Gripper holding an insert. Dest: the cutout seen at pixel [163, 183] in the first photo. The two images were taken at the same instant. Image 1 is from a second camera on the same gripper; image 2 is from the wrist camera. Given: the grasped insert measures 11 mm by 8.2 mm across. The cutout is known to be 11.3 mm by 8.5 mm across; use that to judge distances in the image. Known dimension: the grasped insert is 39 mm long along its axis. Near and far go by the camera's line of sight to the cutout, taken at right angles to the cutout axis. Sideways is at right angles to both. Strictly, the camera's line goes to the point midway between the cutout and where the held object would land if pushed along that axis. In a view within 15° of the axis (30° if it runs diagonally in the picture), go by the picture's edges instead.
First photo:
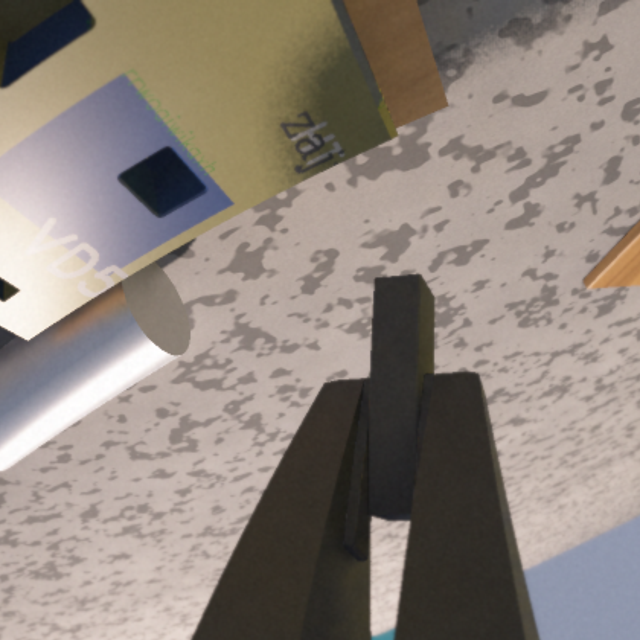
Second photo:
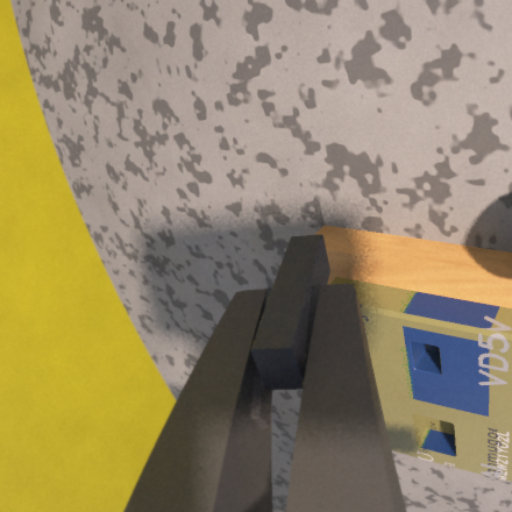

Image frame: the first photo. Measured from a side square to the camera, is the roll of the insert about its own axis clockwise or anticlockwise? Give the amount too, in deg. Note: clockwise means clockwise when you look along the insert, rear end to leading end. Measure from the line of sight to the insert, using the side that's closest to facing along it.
Anticlockwise, 17°

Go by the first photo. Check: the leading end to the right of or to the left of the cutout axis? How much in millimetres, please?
Right, 32 mm

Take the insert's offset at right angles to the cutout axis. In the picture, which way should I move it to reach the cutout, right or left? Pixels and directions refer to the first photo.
left

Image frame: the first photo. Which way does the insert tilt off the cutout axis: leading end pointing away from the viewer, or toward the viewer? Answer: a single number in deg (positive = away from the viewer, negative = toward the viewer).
-6

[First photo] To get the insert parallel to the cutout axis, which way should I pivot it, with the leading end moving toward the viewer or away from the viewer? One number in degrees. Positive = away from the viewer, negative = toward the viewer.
6

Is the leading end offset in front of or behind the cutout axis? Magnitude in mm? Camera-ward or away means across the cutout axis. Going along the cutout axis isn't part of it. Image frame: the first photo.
Behind, 32 mm

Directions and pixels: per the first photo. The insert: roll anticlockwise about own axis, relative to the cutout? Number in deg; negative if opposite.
0

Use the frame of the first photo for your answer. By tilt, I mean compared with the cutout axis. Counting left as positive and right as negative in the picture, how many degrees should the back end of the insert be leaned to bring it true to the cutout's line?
-21°
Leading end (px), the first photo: [405, 288]
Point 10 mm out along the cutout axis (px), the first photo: [171, 240]
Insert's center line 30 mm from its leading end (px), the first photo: [402, 463]
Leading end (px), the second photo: [310, 254]
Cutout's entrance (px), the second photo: [425, 358]
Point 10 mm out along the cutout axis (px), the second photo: [412, 383]
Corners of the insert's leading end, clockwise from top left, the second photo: [290, 236], [323, 234], [330, 272], [299, 274]
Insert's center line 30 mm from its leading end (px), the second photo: [286, 338]
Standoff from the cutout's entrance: 10 mm
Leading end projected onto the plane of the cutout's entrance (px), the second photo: [331, 232]
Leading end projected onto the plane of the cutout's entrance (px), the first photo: [387, 241]
